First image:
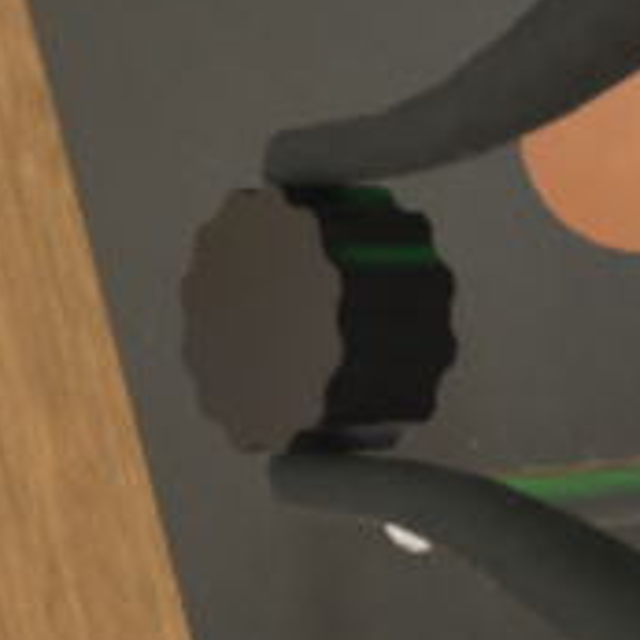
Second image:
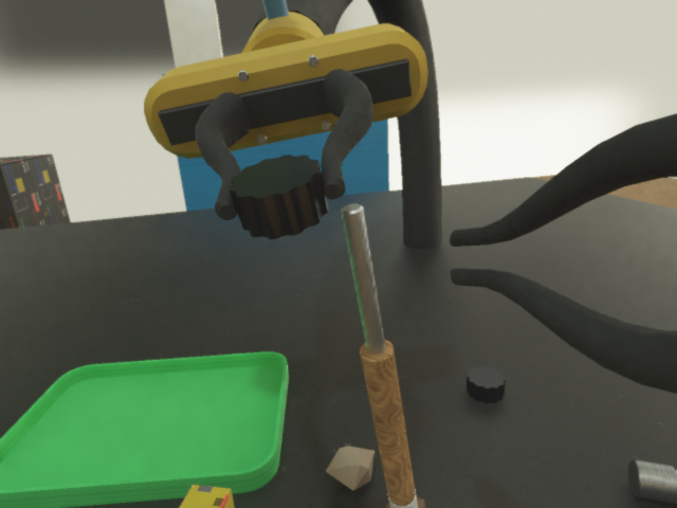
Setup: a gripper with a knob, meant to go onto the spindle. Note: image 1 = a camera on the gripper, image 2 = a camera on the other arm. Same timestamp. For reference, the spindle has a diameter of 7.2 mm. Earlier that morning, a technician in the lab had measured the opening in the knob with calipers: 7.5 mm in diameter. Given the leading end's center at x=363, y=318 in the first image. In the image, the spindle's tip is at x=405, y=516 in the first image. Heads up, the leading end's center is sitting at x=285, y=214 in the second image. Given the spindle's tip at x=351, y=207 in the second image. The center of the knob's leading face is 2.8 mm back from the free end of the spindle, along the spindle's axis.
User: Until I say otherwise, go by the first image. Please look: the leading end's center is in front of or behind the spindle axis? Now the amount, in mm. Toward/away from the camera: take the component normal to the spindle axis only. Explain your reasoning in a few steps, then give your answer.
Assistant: The first image: leading end at x=363, y=318, spindle at x=405, y=516
The second image: leading end at x=285, y=214, spindle at x=351, y=207
Let g be the gap along the axis, d the offset away from the first image's camera, and s the offset downward in the first image
s ≈ -20.7 mm
In the first image it looks 0.7 mm out along the axis: 0.68 g + 0.73 d + 0.06 s = 0.7
In the second image it looks 1.6 mm out along the axis: 0.93 g - 0.37 d + 0.04 s = 1.6
Solving: g = 2.7 mm, d = 0.2 mm
Answer: Behind, 0.2 mm
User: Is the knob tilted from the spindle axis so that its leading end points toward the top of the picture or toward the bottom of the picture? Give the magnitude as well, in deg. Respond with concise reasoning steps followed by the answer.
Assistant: Leading end at x=363, y=318
10 mm back along its center line: x=283, y=319
If it were straight, that would be at x=292, y=320
The difference has a component of 2.2 px toward the top of the picture
At about 9.86 px/mm, that's 2.2 / 9.86 = 0.2 mm
Its rear end leans asin(0.2 / 10) = 1° that way, so its leading end points toward the bottom of the picture
Answer: Down, 1°
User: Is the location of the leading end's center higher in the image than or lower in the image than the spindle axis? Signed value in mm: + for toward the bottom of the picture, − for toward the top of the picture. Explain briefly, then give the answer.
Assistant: Leading end at x=363, y=318, spindle at x=405, y=516
Gap along the axis ≈ 2.8 mm
Pushed straight on, it lands at x=383, y=317
Its miss has a component of 199.6 px toward the top of the picture
Scale that way ≈ 9.65 px/mm
Offset = 199.6 / 9.65 = 20.7 mm
Answer: -20.7
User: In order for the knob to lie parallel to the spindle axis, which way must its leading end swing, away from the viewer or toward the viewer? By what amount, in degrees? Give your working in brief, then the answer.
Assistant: Leading end at x=363, y=318
10 mm back along its center line: x=283, y=319
If it were straight, that would be at x=292, y=320
The difference has a component of 8.9 px away from the viewer
At about 7.15 px/mm, that's 8.9 / 7.15 = 1.2 mm
Its rear end leans asin(1.2 / 10) = 7° that way, so its leading end points toward the viewer
Answer: Away, 7°
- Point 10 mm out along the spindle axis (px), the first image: x=334, y=524
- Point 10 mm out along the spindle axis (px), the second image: x=346, y=177
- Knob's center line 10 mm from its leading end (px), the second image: x=277, y=185
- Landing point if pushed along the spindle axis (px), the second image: x=287, y=222
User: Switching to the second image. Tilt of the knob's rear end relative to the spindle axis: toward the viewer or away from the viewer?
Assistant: Toward
